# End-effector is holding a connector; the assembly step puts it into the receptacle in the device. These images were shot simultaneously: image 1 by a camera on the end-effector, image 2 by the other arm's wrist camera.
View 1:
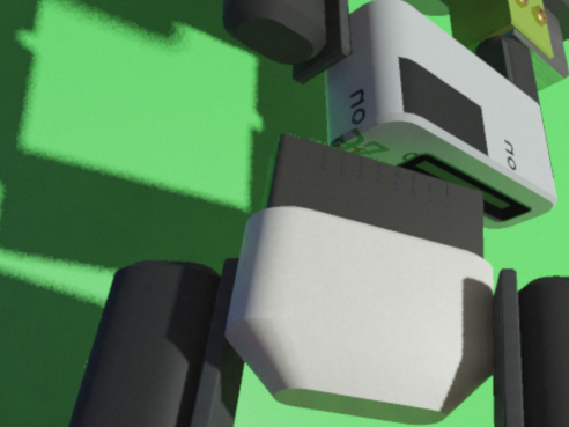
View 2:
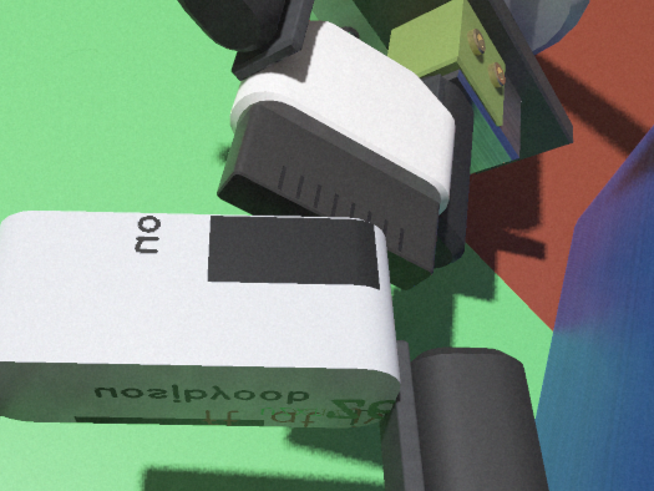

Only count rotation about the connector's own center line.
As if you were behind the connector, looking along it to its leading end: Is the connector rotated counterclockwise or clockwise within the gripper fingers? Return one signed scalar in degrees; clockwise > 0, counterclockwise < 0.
+23
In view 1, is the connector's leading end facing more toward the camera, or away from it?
Away
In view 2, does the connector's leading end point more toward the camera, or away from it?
Toward
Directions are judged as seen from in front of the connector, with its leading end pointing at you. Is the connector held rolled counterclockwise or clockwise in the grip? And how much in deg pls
23 degrees counterclockwise
